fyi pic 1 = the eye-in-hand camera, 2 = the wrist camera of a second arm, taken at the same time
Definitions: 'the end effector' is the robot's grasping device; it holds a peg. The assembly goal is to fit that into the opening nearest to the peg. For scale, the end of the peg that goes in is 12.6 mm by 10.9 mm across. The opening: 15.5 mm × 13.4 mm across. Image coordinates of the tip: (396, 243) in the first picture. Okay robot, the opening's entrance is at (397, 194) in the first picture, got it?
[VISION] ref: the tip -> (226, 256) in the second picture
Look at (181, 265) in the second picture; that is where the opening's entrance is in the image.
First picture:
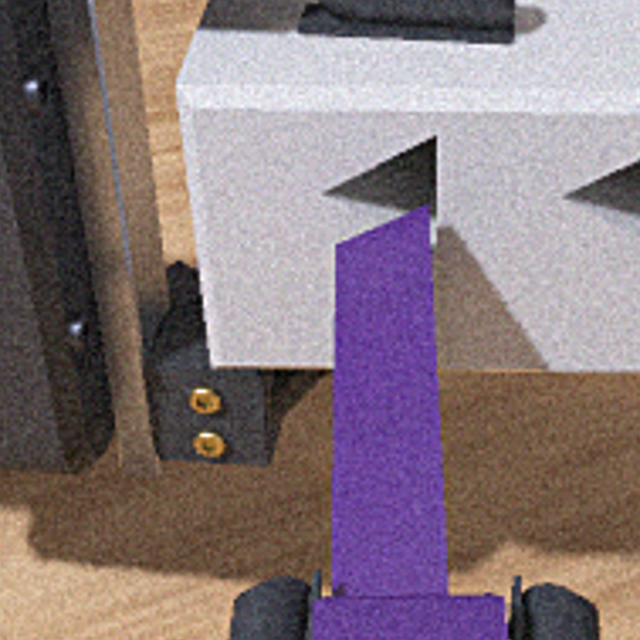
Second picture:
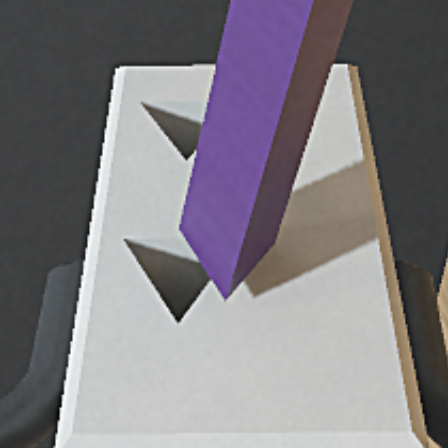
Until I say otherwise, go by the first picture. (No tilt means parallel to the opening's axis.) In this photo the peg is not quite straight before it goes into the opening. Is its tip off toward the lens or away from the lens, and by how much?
Toward the lens, 11°
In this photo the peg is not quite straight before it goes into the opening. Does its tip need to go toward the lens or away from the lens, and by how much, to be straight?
Away from the lens, 11°
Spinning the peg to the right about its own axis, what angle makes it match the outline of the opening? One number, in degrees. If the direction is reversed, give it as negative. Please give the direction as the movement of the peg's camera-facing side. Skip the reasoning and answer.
-1
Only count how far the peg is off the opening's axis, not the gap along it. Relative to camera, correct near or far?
Near
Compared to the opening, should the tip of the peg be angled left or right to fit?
Right.
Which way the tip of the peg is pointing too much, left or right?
It points too much to the left.
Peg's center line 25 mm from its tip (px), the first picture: (401, 408)
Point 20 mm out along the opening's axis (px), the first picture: (388, 291)
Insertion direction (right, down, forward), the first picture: [0.03, -0.63, 0.78]
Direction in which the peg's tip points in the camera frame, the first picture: [-0.04, -0.77, 0.63]
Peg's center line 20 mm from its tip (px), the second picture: (261, 132)
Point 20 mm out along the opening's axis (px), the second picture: (173, 148)
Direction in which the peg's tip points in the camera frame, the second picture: [-0.20, 0.79, 0.58]
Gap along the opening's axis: 1.6 mm
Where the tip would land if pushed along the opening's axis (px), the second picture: (226, 265)
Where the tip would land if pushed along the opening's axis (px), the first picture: (397, 236)
